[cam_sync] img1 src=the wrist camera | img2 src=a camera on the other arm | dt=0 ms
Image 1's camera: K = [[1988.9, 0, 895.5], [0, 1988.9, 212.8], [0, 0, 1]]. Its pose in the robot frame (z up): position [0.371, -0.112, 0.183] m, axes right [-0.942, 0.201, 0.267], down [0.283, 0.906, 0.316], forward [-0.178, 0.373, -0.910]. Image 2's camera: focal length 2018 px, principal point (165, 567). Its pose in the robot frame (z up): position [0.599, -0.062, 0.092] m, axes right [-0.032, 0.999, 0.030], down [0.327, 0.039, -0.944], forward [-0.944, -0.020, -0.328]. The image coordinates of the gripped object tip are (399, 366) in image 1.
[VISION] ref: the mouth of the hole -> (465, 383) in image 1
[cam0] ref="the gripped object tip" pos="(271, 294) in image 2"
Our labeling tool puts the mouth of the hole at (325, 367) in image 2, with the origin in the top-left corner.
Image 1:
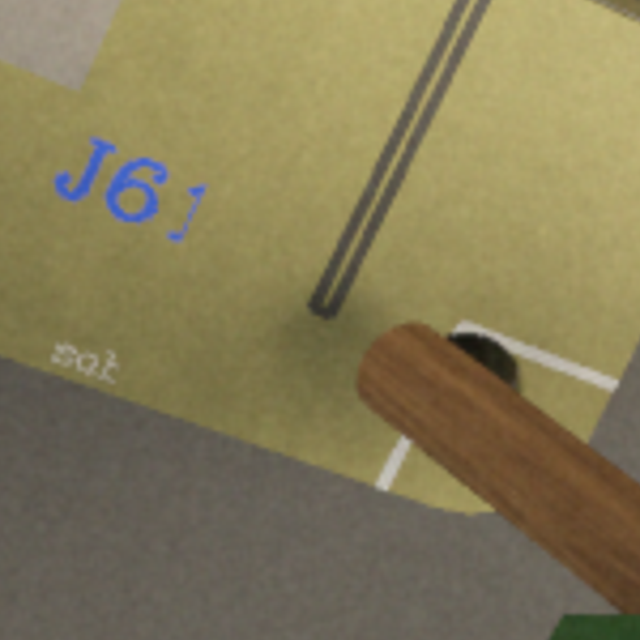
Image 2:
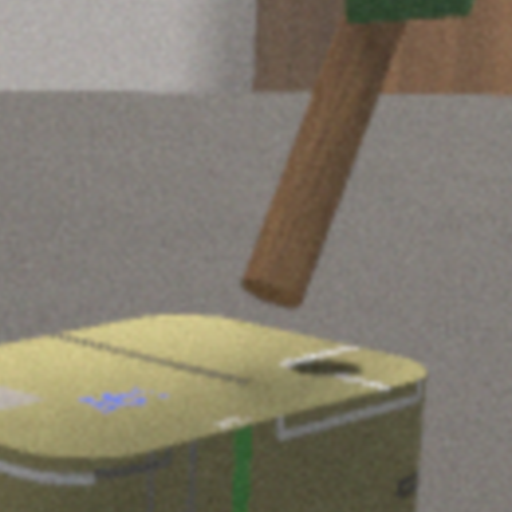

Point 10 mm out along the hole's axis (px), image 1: (475, 438)
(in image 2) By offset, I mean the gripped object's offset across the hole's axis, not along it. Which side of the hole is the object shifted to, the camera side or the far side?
The camera side, 3.8 mm.
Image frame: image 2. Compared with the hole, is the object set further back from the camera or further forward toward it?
Further forward
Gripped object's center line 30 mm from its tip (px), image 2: (362, 49)
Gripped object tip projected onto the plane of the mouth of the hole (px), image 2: (267, 372)
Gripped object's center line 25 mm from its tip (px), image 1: (627, 544)
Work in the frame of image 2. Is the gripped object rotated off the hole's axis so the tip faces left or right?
Left
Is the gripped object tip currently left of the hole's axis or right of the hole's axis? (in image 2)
Left
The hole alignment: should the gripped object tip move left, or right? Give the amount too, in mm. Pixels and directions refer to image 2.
Right, 6.4 mm
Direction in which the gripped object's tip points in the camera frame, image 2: [-0.35, 0.92, -0.16]
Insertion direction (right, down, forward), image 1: [-0.27, -0.32, 0.91]
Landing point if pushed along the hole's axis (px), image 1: (394, 321)
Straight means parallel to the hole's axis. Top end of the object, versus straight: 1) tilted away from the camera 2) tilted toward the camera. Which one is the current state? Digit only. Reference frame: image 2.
1
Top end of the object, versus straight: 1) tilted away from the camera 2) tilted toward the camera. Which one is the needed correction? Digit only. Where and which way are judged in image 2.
2
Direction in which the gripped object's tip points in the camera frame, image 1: [-0.72, -0.41, 0.56]
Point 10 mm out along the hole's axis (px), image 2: (330, 278)
